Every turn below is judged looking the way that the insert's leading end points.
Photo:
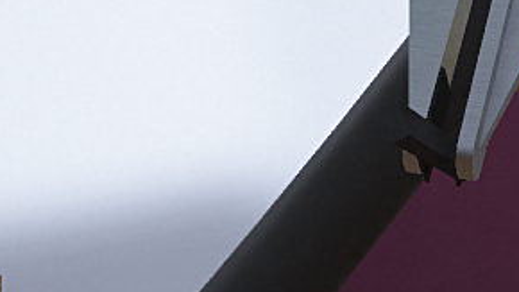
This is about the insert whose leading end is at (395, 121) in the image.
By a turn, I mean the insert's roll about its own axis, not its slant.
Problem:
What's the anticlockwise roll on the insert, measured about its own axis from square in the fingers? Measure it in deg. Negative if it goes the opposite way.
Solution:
-29.0
